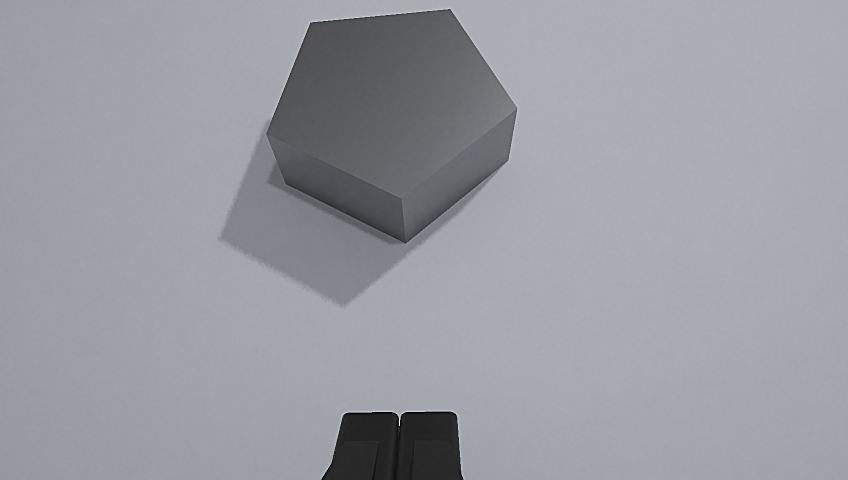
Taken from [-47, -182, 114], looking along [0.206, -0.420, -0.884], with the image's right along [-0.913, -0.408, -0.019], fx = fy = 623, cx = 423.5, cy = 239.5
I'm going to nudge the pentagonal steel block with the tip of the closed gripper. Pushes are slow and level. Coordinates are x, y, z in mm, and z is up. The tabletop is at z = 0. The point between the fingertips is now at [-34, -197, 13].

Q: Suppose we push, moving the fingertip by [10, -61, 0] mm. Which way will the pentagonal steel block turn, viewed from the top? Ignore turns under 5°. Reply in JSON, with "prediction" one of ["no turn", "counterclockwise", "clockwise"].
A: {"prediction": "counterclockwise"}

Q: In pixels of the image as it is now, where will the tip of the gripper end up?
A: [485, 129]

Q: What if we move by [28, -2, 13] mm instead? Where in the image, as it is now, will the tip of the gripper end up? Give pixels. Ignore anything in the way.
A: [232, 326]
